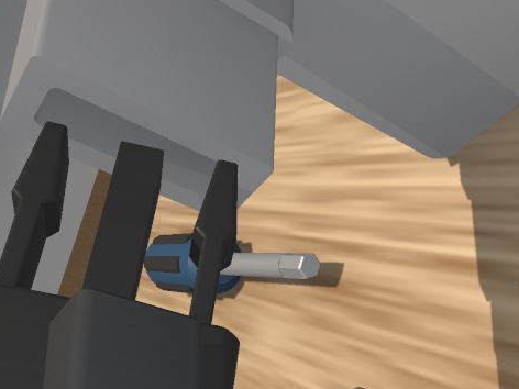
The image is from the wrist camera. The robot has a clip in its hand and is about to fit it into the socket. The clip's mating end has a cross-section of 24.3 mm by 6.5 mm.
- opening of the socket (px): (141, 148)
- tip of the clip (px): (142, 162)
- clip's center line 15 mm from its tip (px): (117, 264)
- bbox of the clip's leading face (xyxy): [45, 120, 238, 200]
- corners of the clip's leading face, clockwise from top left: (45, 120), (238, 163), (230, 200), (48, 161)
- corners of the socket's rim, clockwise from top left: (51, 84), (242, 173), (215, 201), (31, 121)
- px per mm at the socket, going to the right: 8.4
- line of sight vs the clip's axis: 48.0°
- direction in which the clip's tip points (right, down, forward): [0.09, -0.88, 0.47]
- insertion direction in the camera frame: [0.02, -0.90, 0.43]

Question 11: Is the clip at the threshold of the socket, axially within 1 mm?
no
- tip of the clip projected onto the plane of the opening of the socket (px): (145, 135)

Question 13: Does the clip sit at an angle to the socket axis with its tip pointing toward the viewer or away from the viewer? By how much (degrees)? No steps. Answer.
away, 1.7°

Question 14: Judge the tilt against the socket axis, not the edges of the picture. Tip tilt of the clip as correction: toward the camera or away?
As correction, the tip should be tilted 1.7° toward the camera.

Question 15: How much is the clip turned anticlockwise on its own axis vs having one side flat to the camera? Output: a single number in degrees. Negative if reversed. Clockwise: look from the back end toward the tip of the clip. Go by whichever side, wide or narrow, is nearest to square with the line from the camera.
6.9

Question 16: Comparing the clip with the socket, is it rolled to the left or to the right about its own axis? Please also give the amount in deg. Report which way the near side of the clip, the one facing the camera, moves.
left, 22.7°

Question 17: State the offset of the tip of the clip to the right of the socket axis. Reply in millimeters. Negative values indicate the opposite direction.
0.3

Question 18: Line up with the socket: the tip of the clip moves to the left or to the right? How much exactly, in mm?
left, 0.3 mm

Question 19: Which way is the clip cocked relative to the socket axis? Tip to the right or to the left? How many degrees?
right, 4.8°

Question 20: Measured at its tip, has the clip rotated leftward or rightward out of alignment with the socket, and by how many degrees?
Rightward, 4.8°

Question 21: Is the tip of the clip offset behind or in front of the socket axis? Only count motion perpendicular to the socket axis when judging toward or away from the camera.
in front

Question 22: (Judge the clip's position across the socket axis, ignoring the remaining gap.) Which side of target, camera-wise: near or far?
Near.
